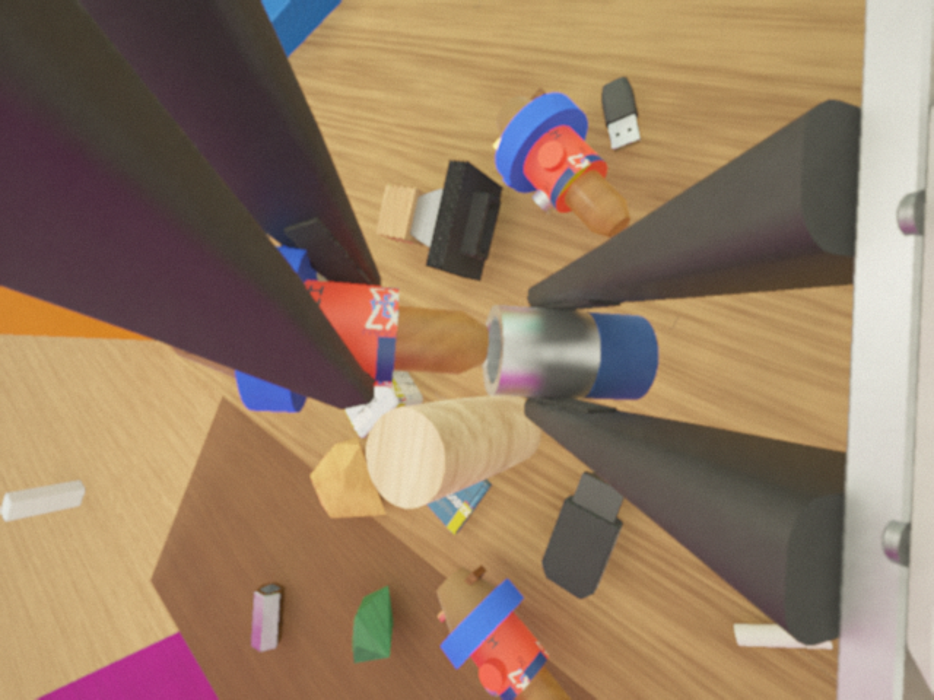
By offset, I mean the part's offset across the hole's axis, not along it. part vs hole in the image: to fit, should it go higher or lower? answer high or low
low
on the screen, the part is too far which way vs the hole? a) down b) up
b
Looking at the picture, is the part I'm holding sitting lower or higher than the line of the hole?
higher
